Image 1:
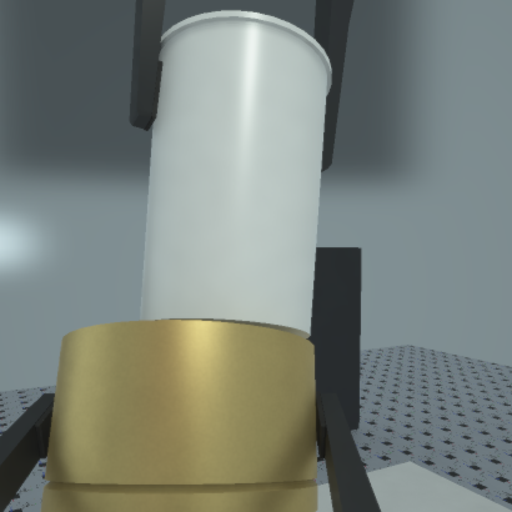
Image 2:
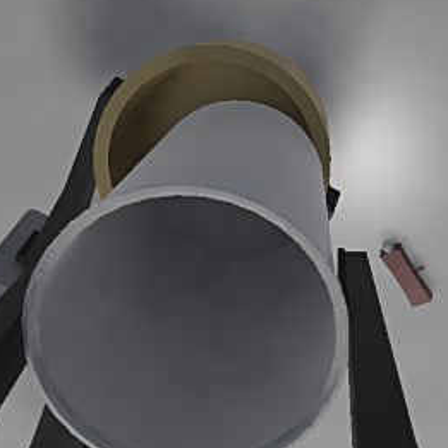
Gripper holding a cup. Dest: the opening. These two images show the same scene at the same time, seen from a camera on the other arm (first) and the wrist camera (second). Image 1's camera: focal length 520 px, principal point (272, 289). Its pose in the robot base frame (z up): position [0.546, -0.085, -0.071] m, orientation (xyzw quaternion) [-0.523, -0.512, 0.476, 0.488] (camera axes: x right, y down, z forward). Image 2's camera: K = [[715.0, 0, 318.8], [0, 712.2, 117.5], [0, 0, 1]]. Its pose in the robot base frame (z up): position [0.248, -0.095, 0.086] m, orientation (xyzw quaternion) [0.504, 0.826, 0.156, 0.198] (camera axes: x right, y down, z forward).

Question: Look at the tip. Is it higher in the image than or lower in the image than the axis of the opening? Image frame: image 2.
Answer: lower
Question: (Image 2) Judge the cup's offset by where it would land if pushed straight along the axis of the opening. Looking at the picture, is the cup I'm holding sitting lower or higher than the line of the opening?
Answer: lower
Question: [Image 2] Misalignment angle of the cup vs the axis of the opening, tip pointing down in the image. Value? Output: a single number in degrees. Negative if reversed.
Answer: -6
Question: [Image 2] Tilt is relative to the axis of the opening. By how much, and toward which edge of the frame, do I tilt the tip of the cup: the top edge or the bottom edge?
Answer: 6° toward the bottom edge
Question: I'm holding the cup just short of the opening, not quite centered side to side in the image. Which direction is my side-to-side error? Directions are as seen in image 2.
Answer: Rightward.
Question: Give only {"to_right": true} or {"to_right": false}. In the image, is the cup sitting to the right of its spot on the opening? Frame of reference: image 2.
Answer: {"to_right": true}
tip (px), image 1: (225, 332)
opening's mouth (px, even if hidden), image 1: (192, 349)
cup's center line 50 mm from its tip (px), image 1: (235, 184)
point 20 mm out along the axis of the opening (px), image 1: (195, 288)
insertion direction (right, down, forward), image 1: [0.00, 0.95, -0.30]
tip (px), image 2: (238, 182)
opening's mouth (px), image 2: (212, 163)
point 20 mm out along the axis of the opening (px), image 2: (201, 177)
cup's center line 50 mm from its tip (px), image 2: (216, 249)
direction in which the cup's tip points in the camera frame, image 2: [0.00, -0.24, 0.97]
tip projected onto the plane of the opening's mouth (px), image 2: (240, 178)
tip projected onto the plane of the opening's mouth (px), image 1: (225, 349)
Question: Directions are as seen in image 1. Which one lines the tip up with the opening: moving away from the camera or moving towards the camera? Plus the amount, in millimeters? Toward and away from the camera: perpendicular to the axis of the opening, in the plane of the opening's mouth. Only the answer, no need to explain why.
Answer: away, 1 mm
